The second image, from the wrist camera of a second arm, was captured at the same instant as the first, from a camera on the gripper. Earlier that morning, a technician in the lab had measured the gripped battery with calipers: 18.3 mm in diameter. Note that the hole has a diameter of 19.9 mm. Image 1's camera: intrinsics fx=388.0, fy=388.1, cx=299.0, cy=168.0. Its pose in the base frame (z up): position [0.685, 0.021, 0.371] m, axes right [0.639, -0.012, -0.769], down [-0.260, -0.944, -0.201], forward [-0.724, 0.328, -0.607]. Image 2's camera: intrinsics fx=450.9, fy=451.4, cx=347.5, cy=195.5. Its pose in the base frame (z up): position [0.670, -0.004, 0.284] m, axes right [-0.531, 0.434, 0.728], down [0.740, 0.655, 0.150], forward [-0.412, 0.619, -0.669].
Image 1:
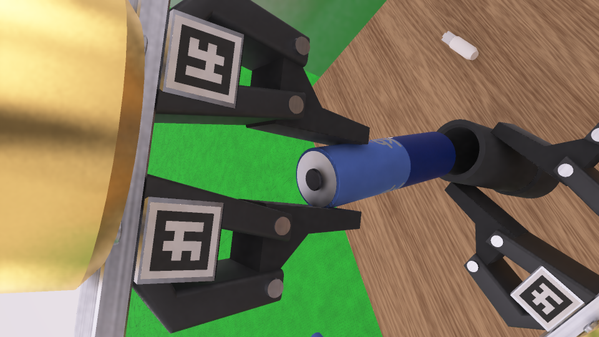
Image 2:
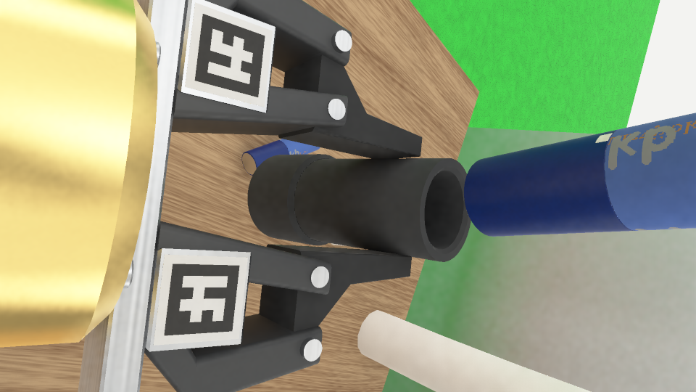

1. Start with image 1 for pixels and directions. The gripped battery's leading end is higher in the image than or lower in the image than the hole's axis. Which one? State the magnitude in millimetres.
4 mm lower
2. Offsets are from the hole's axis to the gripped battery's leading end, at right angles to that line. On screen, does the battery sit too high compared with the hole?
No
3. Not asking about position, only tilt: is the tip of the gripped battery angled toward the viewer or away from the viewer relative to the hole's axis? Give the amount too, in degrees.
10° away
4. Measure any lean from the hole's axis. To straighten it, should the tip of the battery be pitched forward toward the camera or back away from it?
The tip should be pitched forward toward the camera.
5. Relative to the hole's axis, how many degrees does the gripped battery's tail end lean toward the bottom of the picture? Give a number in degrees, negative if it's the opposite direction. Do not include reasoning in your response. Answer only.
13
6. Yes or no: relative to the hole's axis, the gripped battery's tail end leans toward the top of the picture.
No
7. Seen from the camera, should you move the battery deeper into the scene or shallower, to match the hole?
Shallower
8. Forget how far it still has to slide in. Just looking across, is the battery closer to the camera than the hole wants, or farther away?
farther away
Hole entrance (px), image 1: [455, 150]
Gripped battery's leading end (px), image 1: [434, 154]
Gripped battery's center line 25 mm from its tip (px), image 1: [397, 162]
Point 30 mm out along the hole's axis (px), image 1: [406, 138]
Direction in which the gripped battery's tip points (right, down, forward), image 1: [0.75, -0.13, 0.65]
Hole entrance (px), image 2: [448, 210]
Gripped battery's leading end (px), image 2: [489, 197]
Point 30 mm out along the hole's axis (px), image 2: [578, 220]
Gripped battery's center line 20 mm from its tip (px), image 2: [572, 186]
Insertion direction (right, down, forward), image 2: [-0.74, -0.05, 0.67]
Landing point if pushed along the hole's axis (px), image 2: [449, 195]
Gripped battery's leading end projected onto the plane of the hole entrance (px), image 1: [449, 158]
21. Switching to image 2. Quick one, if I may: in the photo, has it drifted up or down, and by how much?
Up, 4 mm
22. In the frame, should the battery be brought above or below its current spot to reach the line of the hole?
Below
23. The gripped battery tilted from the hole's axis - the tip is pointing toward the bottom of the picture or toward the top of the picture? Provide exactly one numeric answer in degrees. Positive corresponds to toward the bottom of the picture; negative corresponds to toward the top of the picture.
8
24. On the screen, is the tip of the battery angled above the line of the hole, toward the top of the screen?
No
